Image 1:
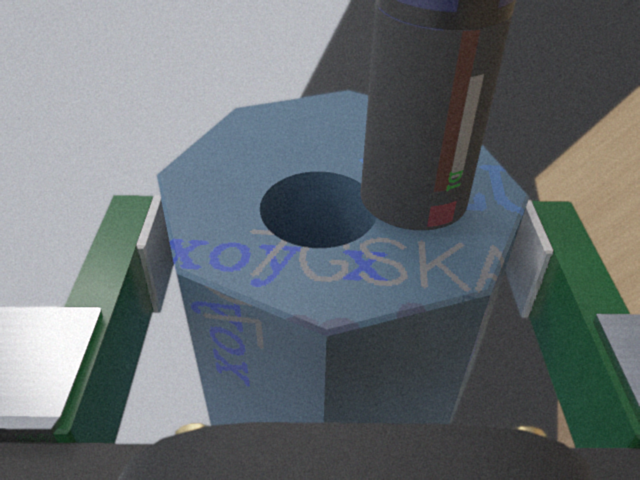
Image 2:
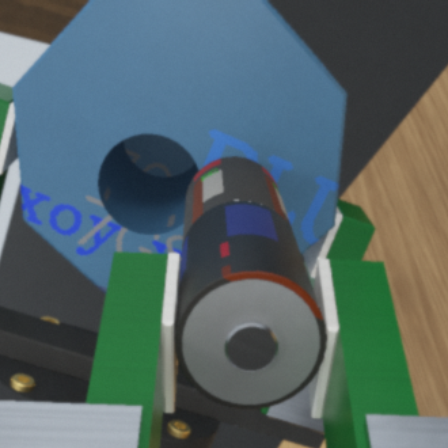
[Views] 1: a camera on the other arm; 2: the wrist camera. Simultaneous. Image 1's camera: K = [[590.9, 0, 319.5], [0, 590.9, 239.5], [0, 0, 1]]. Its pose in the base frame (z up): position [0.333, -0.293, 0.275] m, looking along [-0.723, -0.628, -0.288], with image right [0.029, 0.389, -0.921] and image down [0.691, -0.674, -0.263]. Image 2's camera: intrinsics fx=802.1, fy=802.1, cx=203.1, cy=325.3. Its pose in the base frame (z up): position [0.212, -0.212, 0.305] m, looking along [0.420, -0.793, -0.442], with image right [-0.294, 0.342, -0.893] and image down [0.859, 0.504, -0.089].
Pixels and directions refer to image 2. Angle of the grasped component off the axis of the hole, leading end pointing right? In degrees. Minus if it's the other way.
-1
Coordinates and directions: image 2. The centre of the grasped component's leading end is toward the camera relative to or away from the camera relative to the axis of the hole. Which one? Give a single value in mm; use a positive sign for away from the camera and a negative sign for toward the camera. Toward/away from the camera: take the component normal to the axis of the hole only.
1.3
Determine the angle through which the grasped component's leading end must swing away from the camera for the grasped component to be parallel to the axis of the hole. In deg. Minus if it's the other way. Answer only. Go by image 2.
-2
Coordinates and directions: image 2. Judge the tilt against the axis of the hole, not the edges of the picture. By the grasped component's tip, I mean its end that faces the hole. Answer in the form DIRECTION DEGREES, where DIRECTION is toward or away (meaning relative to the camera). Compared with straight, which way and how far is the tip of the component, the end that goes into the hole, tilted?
away 2
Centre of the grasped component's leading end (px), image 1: (413, 197)
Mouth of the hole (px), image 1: (318, 207)
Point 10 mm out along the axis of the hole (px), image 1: (319, 158)
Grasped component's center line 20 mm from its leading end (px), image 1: (430, 91)
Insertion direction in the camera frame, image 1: [-0.01, 0.72, 0.69]
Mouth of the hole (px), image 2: (149, 185)
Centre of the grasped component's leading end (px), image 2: (232, 203)
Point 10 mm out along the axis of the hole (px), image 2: (145, 201)
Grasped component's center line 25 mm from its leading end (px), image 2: (237, 242)
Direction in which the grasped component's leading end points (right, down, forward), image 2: [0.00, -0.40, 0.92]
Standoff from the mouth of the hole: 0.5 mm
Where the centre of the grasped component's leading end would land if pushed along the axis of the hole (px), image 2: (232, 202)
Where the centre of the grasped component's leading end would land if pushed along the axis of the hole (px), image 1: (413, 200)
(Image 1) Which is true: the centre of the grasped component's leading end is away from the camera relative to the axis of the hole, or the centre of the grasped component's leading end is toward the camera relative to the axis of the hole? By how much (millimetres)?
4.0 mm away
